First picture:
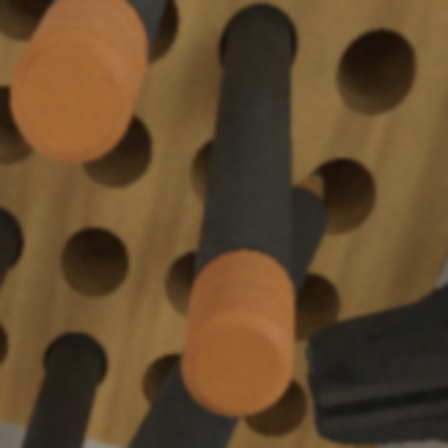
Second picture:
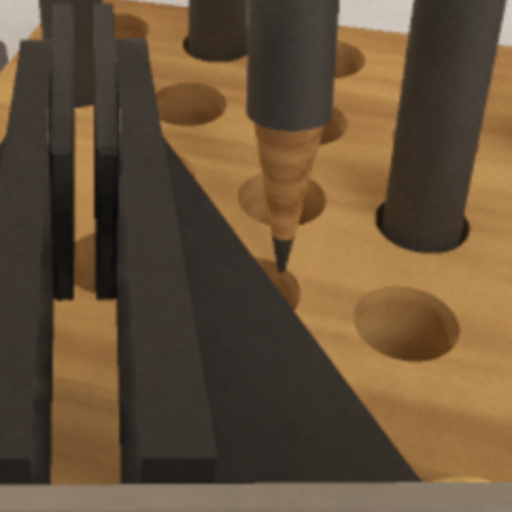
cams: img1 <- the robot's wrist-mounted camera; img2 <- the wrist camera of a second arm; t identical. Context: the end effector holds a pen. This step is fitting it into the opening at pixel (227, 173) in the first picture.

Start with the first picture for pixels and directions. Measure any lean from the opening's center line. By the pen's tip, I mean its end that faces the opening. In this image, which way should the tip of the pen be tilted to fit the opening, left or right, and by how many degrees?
Left, 10 degrees
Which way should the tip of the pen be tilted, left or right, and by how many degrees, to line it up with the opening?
Left, 10 degrees
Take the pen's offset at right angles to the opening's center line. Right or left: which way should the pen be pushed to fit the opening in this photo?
It should be pushed to the left.
